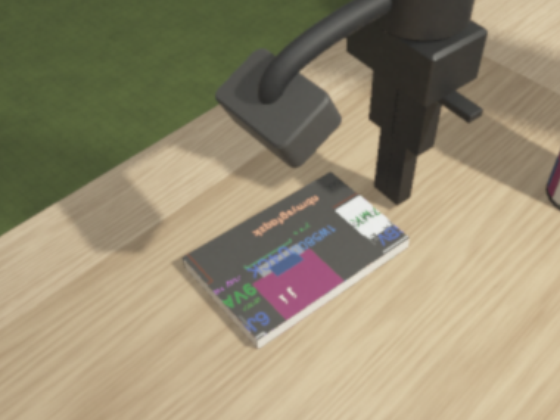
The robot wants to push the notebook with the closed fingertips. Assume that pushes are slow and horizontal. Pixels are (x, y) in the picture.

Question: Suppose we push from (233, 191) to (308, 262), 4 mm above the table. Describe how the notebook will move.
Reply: It slides along with almost no turn.
